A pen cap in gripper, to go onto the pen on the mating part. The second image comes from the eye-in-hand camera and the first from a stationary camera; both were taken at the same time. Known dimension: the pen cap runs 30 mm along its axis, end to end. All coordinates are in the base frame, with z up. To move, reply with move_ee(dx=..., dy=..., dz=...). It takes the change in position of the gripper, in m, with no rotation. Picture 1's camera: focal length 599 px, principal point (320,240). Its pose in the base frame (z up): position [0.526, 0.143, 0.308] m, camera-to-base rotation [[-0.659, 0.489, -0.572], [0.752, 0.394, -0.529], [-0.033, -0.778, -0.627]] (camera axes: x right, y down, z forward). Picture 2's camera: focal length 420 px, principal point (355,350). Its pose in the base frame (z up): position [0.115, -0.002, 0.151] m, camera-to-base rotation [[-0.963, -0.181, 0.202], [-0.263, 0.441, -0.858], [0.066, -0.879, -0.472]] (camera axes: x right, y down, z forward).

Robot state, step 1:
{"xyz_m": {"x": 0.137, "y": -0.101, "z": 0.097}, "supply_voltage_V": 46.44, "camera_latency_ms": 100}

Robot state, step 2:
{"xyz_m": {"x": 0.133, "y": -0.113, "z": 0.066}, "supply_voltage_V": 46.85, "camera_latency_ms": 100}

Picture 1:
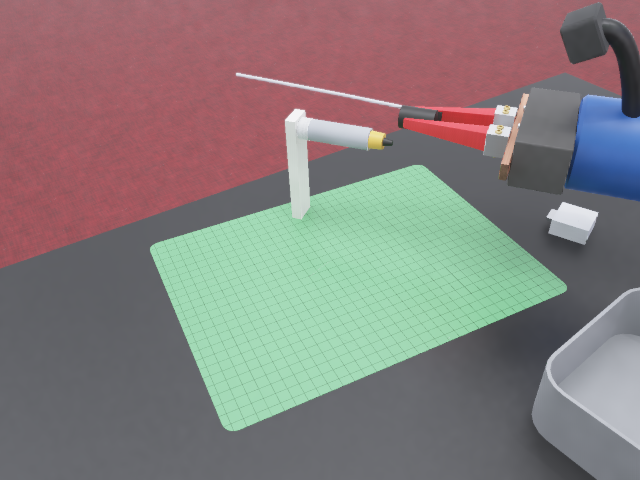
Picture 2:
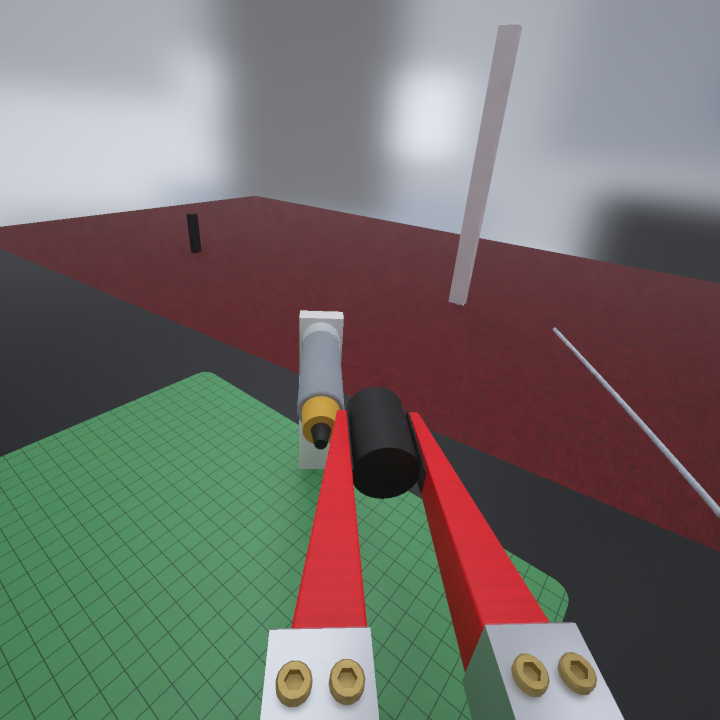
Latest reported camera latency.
100 ms
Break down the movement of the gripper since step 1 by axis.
{"x": -0.004, "y": -0.012, "z": -0.031}
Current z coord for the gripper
0.066 m
